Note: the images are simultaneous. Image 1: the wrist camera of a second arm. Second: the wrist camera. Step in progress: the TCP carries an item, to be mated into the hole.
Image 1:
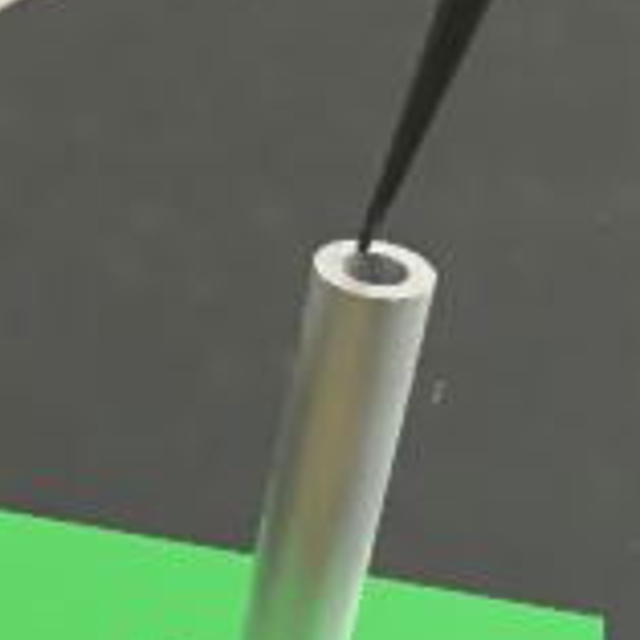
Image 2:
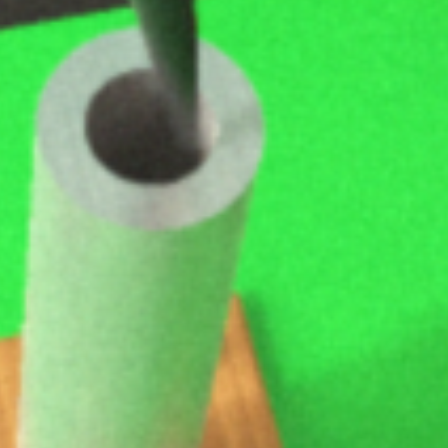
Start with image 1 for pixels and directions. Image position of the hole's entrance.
(374, 268)
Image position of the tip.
(361, 250)
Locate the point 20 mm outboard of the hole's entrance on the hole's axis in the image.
(407, 119)
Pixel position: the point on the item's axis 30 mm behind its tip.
(449, 32)
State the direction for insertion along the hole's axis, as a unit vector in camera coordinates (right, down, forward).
[-0.06, 0.80, 0.59]
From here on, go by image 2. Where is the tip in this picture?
(188, 140)
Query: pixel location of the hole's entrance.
(150, 126)
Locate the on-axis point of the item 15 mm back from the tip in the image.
(168, 21)
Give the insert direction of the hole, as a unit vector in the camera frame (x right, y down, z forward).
[-0.01, 0.50, 0.86]
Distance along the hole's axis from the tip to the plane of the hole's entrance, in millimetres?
1.2 mm
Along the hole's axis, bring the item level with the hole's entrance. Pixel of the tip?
(186, 148)
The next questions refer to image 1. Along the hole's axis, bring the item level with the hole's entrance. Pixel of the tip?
(359, 258)
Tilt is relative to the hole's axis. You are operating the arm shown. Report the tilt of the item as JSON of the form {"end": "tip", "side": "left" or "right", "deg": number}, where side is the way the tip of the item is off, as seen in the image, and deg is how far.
{"end": "tip", "side": "left", "deg": 8.8}
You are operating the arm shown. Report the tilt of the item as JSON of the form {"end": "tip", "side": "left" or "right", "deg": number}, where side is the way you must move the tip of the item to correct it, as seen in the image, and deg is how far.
{"end": "tip", "side": "right", "deg": 8.8}
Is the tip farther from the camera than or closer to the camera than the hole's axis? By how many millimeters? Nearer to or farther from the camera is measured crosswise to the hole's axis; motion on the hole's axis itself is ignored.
Farther, 2.0 mm
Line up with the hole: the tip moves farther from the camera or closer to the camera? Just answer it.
Closer
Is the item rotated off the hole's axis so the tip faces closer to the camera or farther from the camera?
Farther
